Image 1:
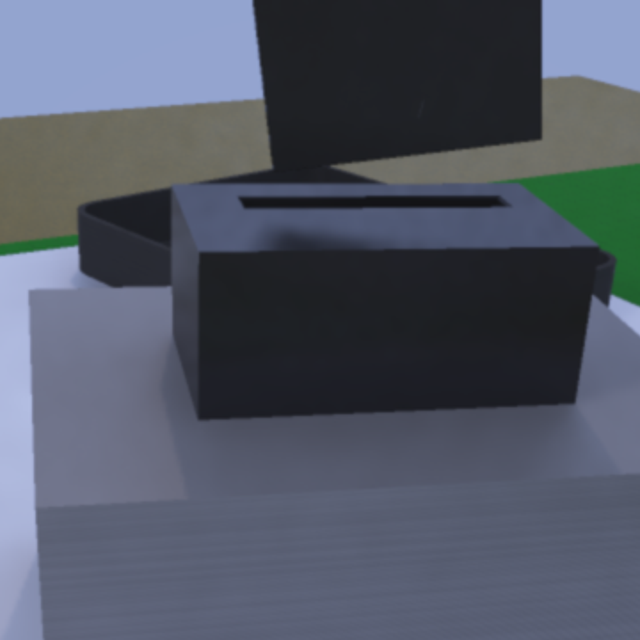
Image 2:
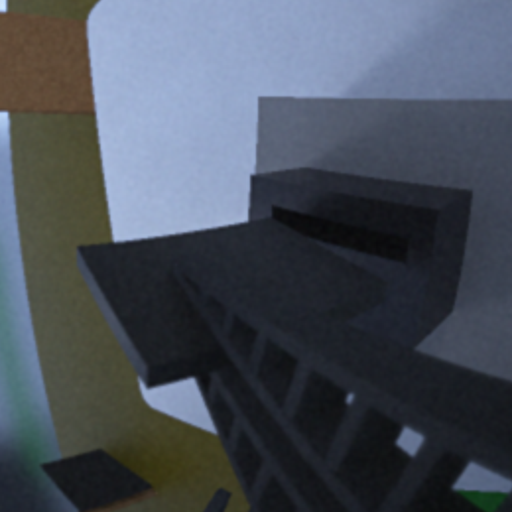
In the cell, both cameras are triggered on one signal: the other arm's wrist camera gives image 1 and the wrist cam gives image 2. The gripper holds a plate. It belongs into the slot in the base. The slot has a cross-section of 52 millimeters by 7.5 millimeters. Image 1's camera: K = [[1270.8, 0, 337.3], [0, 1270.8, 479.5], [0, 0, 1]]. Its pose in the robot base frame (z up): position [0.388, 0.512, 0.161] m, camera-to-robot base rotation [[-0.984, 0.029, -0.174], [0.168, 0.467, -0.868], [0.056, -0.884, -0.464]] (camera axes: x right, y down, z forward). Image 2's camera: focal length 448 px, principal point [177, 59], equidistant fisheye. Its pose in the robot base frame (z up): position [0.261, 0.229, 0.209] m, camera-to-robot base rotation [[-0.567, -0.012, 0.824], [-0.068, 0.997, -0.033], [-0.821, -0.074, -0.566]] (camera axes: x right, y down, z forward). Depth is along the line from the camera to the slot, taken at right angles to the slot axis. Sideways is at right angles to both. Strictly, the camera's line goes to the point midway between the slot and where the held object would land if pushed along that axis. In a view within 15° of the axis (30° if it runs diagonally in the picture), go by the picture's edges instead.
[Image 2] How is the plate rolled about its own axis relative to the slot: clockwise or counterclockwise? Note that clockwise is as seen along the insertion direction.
clockwise
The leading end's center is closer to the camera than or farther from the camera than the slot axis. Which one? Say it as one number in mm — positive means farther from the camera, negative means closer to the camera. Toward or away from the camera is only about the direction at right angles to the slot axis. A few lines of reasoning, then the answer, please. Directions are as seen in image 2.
Image 2: leading end at [321, 255], slot at [332, 233]
Image 1: leading end at [406, 151], slot at [376, 202]
Let g be the gap along the axis, d the offset away from image 2's camera, and s the offset downward in image 2
s ≈ 5.1 mm
In image 2 it looks 5.1 mm out along the axis: 0.61 g + 0.79 d - 0.02 s = 5.1
In image 1 it looks 9.6 mm out along the axis: 0.96 g - 0.19 d - 0.18 s = 9.6
Solving: g = 10.6 mm, d = -1.6 mm
So: -1.6
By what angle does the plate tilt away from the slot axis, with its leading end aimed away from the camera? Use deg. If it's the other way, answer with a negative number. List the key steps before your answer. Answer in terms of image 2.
If it were straight, the plate would be seen about 40° from end-on
It's seen about 49° from end-on
Its back end leans 49 - 40 = 9° farther from the camera, so its leading end points closer to the camera
So: -9
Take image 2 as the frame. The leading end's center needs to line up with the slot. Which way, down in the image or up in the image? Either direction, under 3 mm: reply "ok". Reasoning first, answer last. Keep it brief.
Leading end at [321, 255], slot at [332, 233]
Gap along the axis ≈ 10.6 mm
Pushed straight in, it lands at [342, 247]
Its miss has a component of 16.1 px down in the image
Scale that way ≈ 3.14 px/mm
Offset = 16.1 / 3.14 = 5.1 mm
So: up
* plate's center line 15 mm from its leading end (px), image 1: [401, 70]
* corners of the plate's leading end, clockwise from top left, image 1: [271, 162], [534, 131], [542, 140], [273, 173]
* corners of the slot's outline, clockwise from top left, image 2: [273, 206], [408, 238], [404, 264], [271, 227]
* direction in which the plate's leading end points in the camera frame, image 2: [0.90, 0.03, 0.43]
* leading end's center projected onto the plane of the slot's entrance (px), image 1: [401, 207]
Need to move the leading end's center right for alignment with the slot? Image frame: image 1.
no
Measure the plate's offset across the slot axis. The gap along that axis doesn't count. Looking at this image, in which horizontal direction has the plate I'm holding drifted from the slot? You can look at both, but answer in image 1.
To the right.
